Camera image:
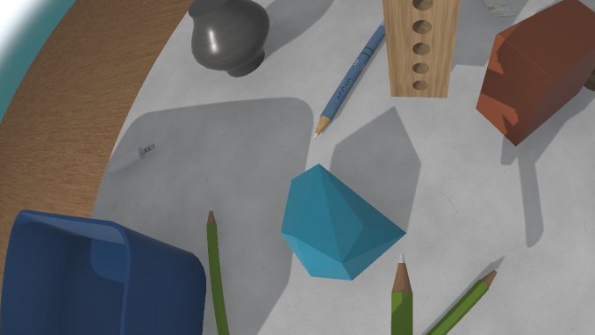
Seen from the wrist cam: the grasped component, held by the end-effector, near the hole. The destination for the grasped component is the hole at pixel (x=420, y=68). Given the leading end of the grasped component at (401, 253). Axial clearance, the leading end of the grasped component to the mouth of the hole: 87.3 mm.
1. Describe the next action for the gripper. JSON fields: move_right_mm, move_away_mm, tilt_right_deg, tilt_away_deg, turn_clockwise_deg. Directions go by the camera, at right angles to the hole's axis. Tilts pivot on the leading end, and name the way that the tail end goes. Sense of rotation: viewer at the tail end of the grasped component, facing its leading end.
{"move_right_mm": 5.2, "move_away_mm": 14.5, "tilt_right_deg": -2, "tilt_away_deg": -1, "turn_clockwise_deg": 0}
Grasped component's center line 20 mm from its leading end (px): (401, 318)
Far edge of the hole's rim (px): (420, 73)
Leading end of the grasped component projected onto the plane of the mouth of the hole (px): (409, 45)
